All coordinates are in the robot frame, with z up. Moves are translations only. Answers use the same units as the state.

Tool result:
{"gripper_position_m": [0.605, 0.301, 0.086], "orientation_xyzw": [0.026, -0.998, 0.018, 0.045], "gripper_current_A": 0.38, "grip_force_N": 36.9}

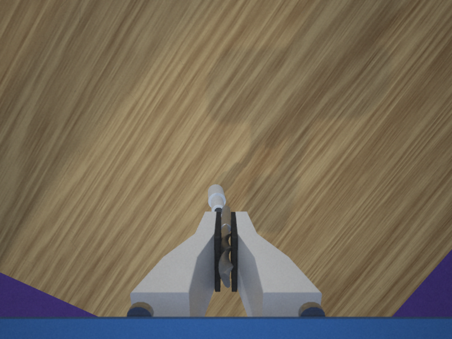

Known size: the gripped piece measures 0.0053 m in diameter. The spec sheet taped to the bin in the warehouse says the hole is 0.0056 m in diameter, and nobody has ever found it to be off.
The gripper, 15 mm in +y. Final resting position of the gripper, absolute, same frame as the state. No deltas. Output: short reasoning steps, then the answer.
Now at [0.605, 0.301, 0.086]
Move by [0.000, 0.015, 0.000]
x: 0.605 + 0.000 = 0.605
y: 0.301 + 0.015 = 0.316
z: 0.086 + 0.000 = 0.086
=> [0.605, 0.316, 0.086]
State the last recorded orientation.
[0.026, -0.998, 0.018, 0.045]
